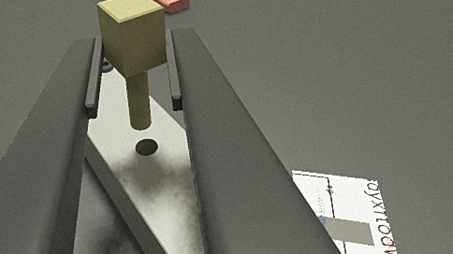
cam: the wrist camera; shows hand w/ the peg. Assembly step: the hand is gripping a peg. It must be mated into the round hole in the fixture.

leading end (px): [140, 122]
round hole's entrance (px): [146, 147]
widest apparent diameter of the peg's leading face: 21 px
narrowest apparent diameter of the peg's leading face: 15 px
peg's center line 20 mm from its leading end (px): [135, 67]
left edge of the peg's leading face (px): [130, 124]
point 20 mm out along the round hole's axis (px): [139, 95]

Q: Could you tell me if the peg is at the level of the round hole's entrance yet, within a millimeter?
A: no
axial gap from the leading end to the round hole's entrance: 9.3 mm
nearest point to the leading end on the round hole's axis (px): [143, 123]
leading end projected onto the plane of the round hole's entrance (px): [144, 146]

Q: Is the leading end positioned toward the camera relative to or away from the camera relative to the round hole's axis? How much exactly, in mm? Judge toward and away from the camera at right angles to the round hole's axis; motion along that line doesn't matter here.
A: 0.5 mm away

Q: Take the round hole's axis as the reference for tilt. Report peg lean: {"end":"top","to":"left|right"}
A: {"end":"top","to":"right"}

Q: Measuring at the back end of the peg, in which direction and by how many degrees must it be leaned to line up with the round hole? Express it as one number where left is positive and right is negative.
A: +2.2°

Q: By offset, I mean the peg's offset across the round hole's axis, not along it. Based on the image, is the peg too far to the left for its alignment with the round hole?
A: Yes

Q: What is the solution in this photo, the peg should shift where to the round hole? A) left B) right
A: B
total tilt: 2.2°
